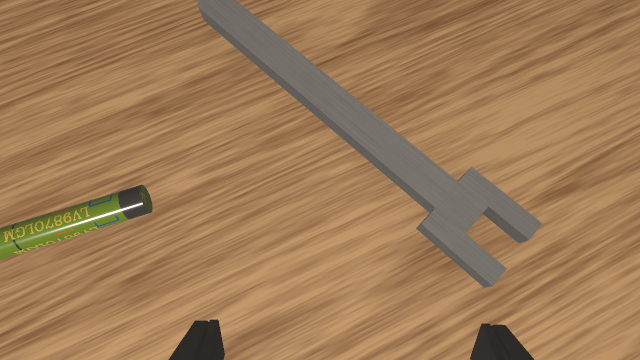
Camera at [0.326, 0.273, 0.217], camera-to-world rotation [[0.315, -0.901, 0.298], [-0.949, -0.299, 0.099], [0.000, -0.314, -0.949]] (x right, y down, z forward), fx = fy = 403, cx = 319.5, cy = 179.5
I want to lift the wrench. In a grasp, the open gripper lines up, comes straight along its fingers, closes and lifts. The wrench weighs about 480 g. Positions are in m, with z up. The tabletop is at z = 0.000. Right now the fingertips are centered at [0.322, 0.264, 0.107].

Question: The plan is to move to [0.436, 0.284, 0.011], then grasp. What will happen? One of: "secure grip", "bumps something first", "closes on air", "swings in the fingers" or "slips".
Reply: slips
